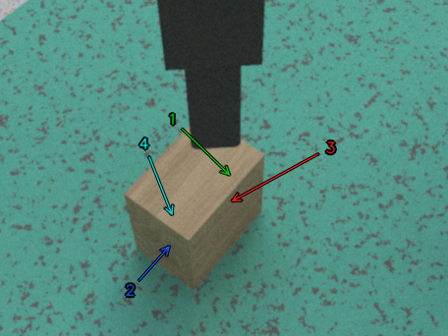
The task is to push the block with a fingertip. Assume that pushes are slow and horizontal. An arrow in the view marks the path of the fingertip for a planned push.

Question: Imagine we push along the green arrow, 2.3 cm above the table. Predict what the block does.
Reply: It slides, and turns clockwise by about 35° (seen from above).
